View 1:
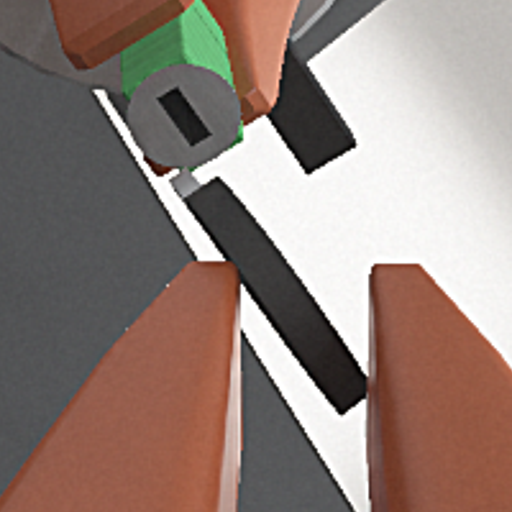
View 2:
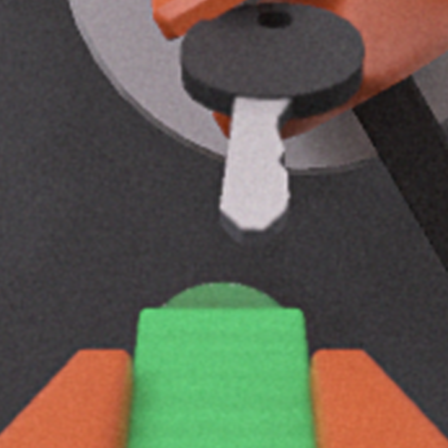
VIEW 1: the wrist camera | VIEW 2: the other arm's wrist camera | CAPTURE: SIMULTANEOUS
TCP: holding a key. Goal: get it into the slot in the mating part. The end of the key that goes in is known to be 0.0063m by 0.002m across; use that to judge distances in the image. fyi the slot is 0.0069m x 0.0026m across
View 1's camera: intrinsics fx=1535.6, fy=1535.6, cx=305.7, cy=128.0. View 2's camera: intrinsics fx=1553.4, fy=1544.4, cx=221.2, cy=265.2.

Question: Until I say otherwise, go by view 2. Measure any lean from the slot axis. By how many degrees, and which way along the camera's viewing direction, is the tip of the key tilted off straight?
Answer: 14.3° away from the camera
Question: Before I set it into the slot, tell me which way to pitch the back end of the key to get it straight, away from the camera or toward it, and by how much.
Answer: Away from the camera by 14.3°
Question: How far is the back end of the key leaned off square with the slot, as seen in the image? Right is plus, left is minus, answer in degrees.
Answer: 5.1°
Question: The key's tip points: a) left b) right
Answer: a
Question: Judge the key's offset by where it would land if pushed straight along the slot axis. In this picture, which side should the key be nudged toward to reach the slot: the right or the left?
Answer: It should be nudged toward the left.
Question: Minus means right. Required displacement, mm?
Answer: 3 mm
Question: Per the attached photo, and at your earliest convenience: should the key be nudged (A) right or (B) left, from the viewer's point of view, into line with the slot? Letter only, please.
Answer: B
